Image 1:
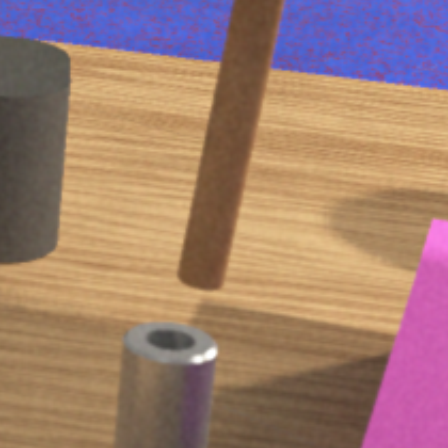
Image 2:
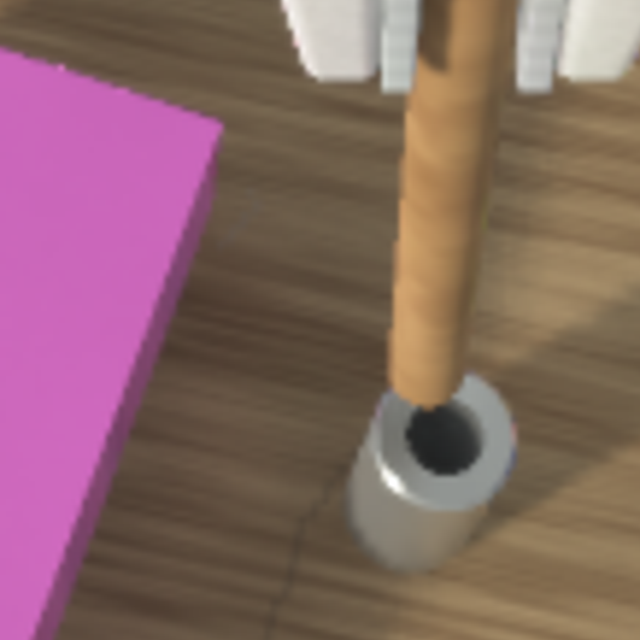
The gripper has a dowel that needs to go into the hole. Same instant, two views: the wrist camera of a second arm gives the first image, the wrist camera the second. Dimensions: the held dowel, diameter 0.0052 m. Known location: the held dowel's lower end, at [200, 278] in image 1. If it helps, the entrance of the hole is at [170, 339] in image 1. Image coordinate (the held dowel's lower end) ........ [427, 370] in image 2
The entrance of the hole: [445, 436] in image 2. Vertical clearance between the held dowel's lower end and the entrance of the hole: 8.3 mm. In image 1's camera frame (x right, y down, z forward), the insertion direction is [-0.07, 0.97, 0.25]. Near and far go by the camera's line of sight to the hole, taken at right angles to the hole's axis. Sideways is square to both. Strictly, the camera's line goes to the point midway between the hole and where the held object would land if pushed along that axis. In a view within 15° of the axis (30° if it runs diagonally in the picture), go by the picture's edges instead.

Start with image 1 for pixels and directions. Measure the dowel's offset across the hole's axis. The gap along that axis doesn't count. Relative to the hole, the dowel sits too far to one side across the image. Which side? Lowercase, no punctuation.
right

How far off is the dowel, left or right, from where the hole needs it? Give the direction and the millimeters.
2.6 mm right

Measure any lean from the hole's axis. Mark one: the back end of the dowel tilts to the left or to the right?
right

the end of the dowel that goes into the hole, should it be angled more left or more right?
right

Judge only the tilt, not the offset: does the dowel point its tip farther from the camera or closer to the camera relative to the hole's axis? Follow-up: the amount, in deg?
Farther, 5 deg

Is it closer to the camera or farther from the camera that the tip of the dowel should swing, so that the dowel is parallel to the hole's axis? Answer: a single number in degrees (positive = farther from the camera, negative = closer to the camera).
-5

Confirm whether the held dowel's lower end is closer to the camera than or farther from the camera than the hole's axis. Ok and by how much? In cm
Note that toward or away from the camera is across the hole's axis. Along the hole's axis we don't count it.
Closer, 0.20 cm

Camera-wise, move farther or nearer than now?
Farther
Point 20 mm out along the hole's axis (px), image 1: [187, 168]
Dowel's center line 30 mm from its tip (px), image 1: [254, 21]
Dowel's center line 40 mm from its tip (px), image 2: [456, 90]
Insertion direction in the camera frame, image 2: [-0.08, 0.43, 0.90]
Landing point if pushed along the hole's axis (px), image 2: [412, 403]
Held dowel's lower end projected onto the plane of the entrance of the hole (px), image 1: [193, 350]
